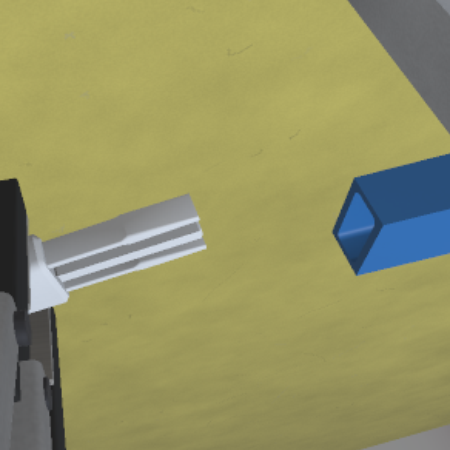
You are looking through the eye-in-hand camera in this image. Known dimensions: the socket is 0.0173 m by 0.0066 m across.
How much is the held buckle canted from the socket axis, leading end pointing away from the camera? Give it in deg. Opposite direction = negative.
-7

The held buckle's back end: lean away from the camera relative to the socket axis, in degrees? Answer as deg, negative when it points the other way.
+7

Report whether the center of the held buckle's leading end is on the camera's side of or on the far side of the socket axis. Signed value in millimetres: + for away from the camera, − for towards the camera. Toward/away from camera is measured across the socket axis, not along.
+4.0

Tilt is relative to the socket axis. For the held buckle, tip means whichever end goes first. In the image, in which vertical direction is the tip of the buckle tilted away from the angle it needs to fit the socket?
Up

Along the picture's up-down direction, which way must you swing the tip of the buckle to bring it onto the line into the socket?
Downward

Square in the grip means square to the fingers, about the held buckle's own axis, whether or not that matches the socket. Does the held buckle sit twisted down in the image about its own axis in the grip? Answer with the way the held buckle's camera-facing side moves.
yes
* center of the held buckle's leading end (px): (198, 221)
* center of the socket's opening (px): (355, 228)
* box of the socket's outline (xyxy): [337, 189, 376, 265]
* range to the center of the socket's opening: 13.6 cm
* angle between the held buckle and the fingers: 86°
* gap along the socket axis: 25.7 mm
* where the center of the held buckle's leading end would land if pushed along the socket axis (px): (331, 187)
